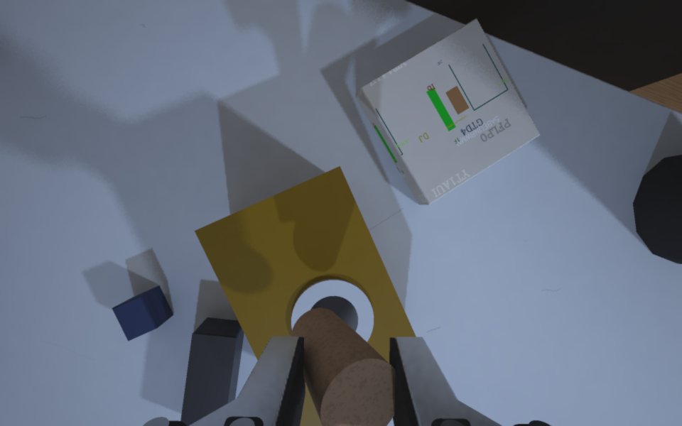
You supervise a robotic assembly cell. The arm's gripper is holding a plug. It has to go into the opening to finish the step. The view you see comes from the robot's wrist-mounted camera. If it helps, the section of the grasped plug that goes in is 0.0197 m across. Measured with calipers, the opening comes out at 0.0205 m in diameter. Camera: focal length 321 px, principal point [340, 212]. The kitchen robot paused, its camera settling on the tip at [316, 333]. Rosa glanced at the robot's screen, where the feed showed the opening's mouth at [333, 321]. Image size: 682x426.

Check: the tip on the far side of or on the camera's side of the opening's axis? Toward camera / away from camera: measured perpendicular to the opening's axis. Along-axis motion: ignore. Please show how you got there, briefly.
Tip at [316, 333], opening at [333, 321]
Gap along the axis ≈ 20.3 mm
Pushed straight in, it lands at [316, 312]
Its miss has a component of 10.6 px towards the camera
Scale that way ≈ 2.45 px/mm
Offset = 10.6 / 2.45 = 4.3 mm
Answer: Camera's side
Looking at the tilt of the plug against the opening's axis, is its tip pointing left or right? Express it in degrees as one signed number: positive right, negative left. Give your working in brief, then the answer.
Tip at [316, 333]
30 mm back along its center line: [352, 386]
If it were straight, that would be at [318, 383]
The difference has a component of 34.1 px right
At about 4.05 px/mm, that's 34.1 / 4.05 = 8.4 mm
Its rear end leans asin(8.4 / 30) = 16° that way, so its tip points left
Answer: -16
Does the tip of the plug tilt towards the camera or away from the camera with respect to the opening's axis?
Towards
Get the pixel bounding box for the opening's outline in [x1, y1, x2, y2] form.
[307, 295, 358, 346]
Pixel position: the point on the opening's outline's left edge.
[307, 324]
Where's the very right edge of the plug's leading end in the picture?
[341, 326]
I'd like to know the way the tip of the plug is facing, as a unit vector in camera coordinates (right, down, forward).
[-0.37, -0.10, 0.92]
